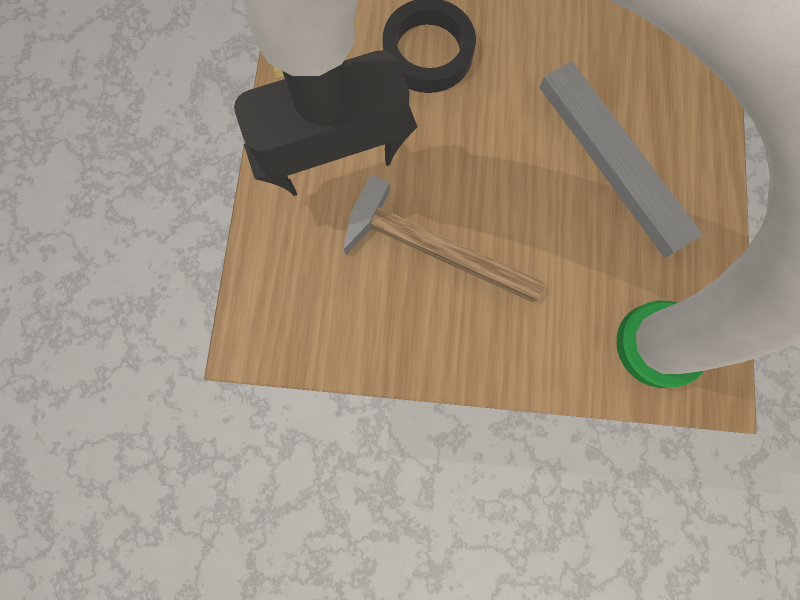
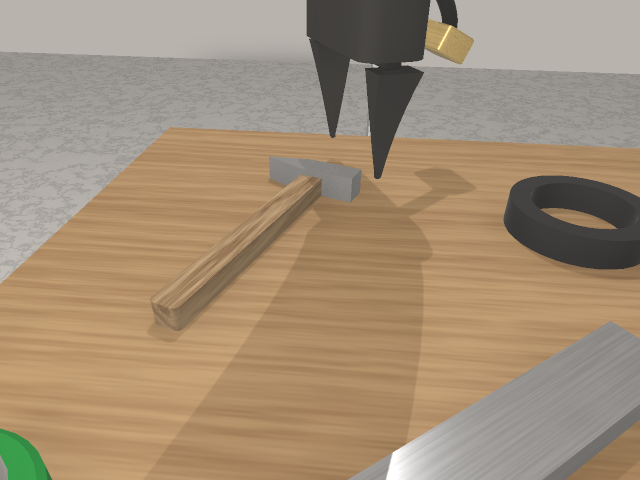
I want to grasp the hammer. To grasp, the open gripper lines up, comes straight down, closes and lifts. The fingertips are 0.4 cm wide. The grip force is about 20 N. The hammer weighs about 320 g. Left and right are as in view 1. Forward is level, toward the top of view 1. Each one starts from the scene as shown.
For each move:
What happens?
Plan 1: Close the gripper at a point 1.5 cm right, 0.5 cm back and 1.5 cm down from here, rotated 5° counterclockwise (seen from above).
It slips out as the fingers close.
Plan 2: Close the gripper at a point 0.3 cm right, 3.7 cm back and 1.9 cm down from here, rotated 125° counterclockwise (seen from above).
It's held firmly, and lifts cleanly.
